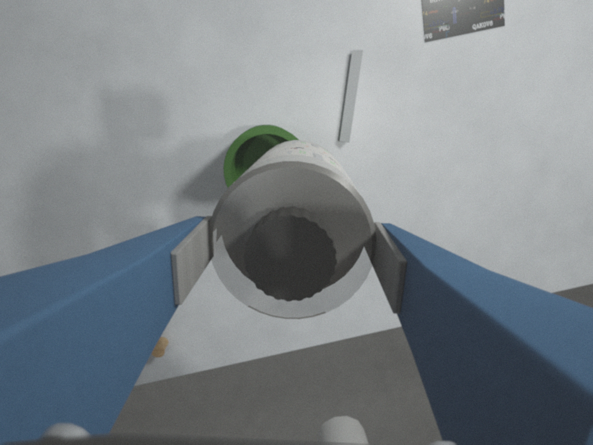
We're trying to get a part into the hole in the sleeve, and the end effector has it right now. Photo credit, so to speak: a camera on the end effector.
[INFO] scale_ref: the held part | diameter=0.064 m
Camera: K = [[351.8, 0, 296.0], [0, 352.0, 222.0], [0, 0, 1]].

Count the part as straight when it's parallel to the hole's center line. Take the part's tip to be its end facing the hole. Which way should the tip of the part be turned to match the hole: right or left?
Left
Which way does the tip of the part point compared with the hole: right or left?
Right
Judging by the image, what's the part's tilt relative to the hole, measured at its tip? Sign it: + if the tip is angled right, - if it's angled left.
7°
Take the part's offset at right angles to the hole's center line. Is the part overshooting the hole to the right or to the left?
right
